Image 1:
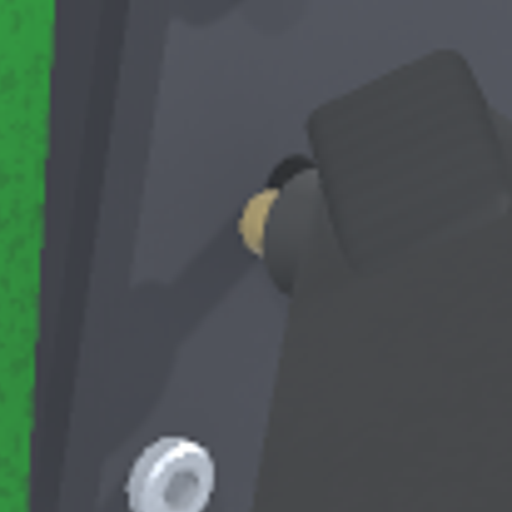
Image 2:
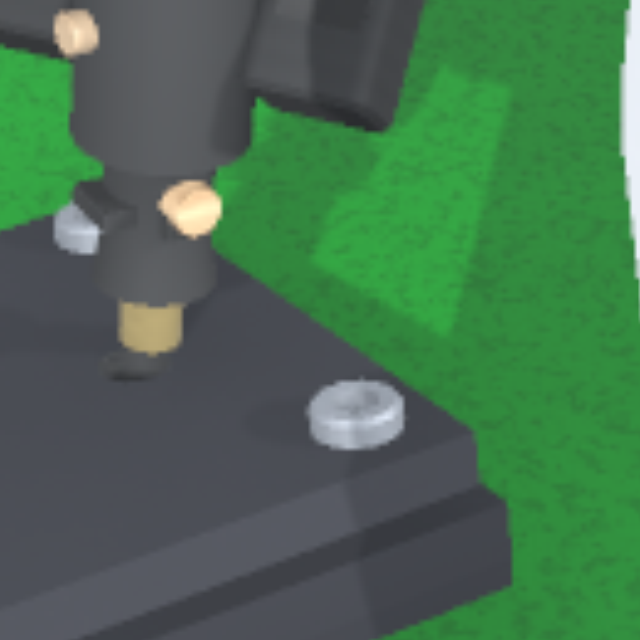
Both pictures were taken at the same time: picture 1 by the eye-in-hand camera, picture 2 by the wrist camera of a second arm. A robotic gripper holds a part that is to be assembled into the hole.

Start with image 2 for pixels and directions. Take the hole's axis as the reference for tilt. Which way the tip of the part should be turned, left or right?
It should be turned to the right.
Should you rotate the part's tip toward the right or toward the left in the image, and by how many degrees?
Toward the right, 8°
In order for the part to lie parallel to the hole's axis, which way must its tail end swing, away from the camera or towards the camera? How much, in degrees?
away, 5°
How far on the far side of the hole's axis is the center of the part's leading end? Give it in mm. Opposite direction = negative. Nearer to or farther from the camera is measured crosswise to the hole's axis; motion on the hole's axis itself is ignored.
2.7
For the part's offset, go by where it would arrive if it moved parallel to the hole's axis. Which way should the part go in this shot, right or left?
It should go left.
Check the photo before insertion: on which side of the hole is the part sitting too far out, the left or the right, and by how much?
The right, 1.3 mm
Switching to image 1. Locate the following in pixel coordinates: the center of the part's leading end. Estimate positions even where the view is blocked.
[266, 222]
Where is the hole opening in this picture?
[291, 191]
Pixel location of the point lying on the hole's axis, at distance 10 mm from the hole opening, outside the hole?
[403, 234]
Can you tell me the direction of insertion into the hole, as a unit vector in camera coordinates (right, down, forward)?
[-0.54, -0.26, 0.80]
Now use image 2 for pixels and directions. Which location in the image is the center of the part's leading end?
[150, 337]
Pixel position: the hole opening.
[134, 364]
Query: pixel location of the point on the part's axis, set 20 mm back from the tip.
[163, 79]
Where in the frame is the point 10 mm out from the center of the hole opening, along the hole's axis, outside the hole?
[118, 232]
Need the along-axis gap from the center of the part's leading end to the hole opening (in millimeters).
0.5 mm
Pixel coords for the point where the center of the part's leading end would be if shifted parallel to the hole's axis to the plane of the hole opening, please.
[151, 343]
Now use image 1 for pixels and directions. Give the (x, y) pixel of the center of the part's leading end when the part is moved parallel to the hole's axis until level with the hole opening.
[261, 220]
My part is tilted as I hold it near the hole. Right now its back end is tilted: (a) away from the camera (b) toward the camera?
b
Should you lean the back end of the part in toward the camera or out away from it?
away
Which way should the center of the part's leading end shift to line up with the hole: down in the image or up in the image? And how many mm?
up, 2.6 mm
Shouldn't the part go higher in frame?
Yes
